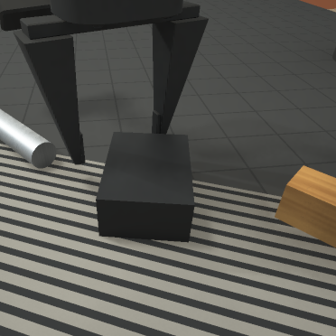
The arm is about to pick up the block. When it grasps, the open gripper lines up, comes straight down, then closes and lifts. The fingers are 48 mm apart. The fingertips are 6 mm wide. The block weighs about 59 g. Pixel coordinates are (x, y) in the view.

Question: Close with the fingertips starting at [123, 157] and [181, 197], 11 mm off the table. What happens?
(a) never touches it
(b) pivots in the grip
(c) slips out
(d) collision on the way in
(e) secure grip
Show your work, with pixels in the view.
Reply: Way in: a finger hits the block at [190, 178].
Answer: d
